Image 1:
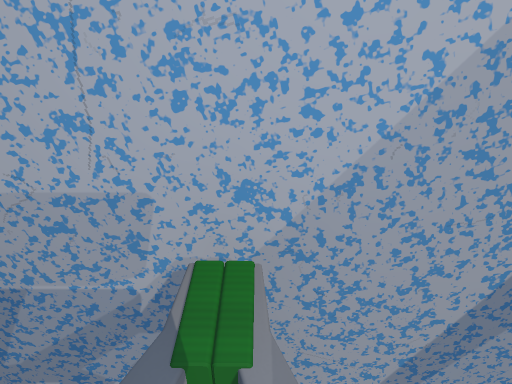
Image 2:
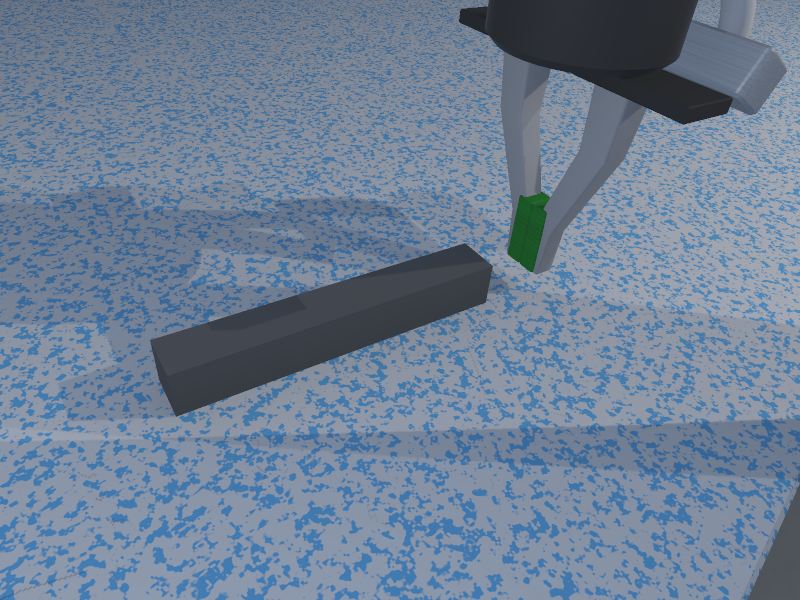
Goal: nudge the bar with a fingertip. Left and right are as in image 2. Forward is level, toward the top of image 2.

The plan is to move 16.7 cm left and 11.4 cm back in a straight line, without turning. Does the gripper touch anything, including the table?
Yes.
